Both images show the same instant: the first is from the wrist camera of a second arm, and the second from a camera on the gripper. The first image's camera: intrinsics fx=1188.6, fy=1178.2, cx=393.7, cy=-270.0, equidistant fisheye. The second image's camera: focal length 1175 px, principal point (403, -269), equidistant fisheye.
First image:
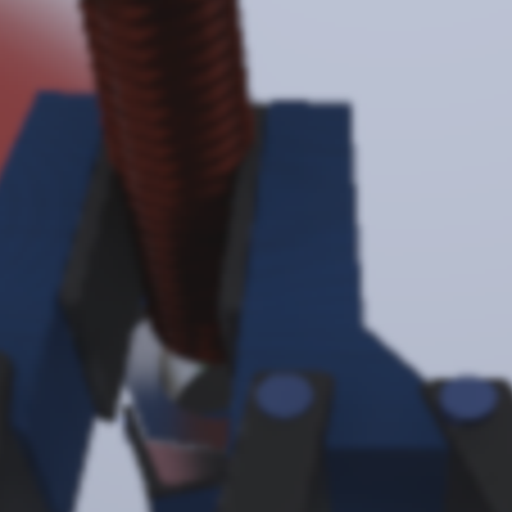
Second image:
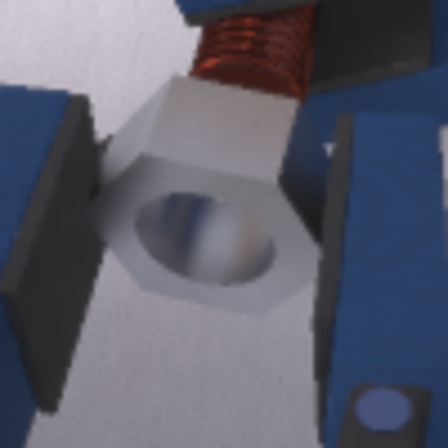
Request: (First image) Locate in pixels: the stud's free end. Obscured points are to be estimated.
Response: (212, 318)
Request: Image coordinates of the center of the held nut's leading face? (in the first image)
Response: (220, 365)
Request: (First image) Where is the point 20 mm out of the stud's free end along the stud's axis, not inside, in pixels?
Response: (228, 401)
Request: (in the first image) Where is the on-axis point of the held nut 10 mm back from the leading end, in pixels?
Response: (229, 399)
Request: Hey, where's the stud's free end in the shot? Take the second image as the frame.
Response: (243, 102)
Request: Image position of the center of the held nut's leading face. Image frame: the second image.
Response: (230, 159)
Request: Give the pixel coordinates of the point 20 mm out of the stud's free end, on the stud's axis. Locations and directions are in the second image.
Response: (219, 212)
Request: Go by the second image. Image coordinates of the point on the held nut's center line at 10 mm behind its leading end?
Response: (211, 218)
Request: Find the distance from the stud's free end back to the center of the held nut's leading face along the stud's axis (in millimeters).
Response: 11
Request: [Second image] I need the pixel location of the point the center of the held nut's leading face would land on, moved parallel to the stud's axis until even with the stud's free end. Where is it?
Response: (242, 102)
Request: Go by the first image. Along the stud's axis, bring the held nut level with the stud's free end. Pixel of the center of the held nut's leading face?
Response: (211, 317)
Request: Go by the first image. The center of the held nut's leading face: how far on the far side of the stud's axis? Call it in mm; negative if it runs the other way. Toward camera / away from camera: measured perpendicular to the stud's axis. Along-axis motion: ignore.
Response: 0
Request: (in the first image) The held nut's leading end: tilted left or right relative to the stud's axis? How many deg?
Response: 2° left
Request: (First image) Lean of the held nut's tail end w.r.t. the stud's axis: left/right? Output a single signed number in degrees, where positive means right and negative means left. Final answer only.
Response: 2
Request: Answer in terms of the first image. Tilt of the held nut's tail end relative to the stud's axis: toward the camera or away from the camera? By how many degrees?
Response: 4° away
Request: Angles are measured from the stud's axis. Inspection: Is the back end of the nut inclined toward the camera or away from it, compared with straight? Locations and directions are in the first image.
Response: The back end is inclined 4° away from the camera.
